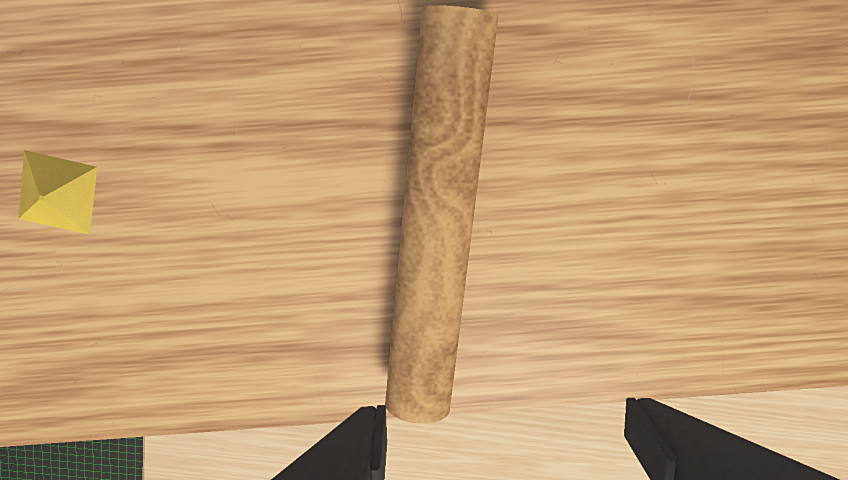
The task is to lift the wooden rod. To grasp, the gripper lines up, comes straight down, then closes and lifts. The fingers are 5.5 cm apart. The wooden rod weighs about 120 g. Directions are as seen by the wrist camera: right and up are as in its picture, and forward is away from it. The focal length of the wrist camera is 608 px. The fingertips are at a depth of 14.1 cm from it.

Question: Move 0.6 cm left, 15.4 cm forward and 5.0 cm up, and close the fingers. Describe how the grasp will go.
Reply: It slips out of the fingers as they lift.
